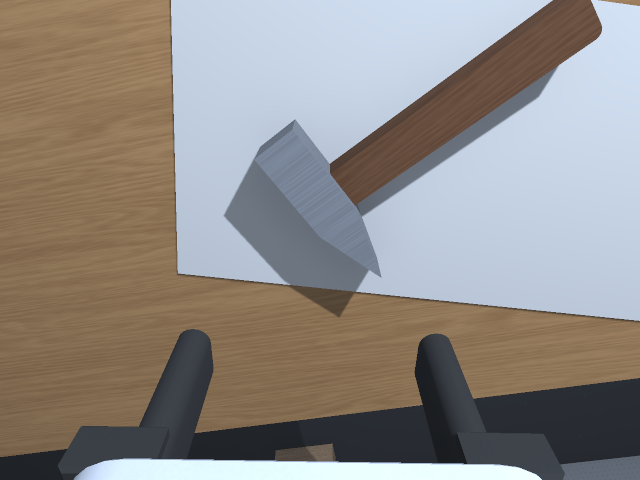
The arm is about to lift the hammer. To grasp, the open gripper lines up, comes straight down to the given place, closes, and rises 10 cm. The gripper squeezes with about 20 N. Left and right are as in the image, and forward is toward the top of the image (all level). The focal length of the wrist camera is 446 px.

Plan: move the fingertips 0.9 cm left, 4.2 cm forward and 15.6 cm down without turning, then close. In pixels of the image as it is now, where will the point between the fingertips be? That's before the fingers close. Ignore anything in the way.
(302, 120)

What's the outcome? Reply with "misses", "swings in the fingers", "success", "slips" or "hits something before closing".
slips

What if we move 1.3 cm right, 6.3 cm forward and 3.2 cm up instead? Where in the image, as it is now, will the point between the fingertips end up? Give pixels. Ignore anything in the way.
(381, 209)

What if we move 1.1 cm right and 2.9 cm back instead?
(347, 421)
